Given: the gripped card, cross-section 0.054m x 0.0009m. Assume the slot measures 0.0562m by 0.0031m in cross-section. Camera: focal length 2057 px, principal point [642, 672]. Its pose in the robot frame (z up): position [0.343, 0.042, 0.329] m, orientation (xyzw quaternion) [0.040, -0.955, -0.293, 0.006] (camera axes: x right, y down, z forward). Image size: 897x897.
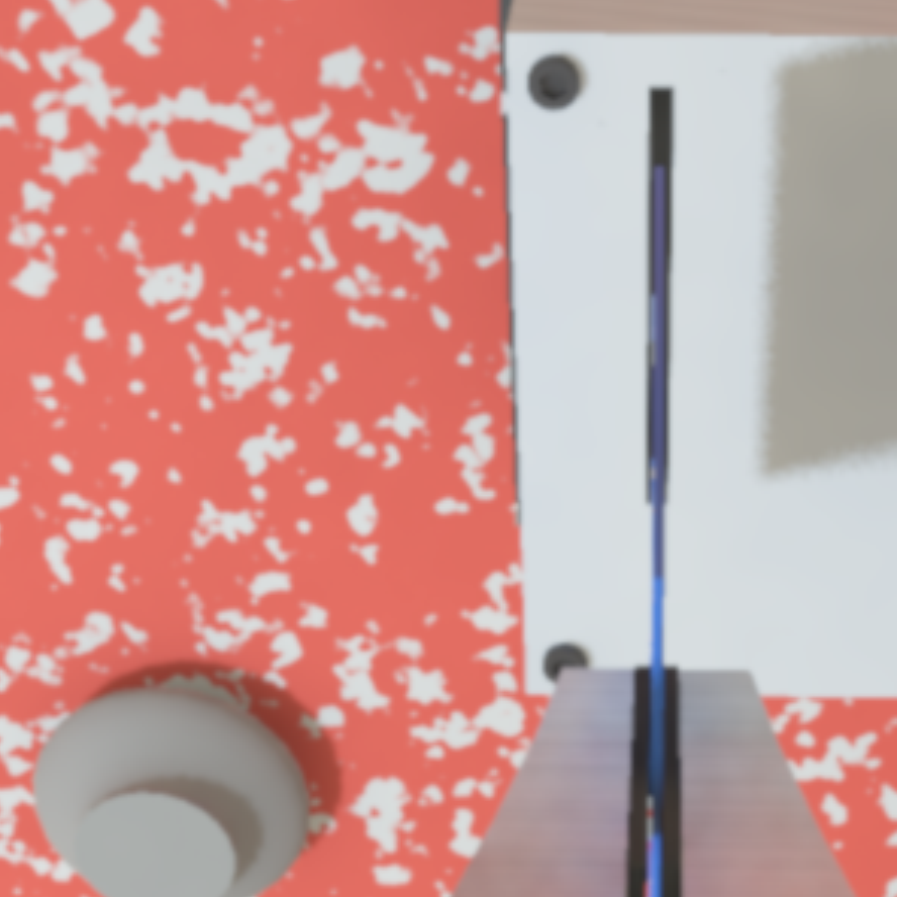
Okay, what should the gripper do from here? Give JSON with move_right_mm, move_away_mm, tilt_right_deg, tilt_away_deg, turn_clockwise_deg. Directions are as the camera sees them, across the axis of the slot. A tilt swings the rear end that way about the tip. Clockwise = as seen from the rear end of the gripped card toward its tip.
{"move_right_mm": 0.1, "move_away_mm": -0.1, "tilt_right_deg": 0, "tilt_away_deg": 0, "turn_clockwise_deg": 0}
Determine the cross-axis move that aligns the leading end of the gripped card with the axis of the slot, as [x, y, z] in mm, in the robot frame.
[-0.1, -0.1, 0.0]
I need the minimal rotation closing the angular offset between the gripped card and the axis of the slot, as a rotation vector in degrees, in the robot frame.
[0, 0, 0]
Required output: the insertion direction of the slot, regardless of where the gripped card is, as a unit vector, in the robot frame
[0.00, 0.00, -1.00]
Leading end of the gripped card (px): [656, 390]
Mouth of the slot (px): [658, 308]
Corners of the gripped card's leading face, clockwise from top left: [654, 177], [663, 177], [658, 579], [651, 579]
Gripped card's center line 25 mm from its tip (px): [656, 495]
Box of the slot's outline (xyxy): [645, 86, 674, 505]
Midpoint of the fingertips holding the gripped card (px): [656, 690]
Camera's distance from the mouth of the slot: 26.2 cm
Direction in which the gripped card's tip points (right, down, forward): [0.01, -0.56, 0.83]
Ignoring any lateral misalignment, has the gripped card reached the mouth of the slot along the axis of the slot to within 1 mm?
No
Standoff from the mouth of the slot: 22.8 mm
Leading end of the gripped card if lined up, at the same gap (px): [657, 390]
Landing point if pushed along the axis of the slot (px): [657, 309]
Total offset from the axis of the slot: 0.1 mm
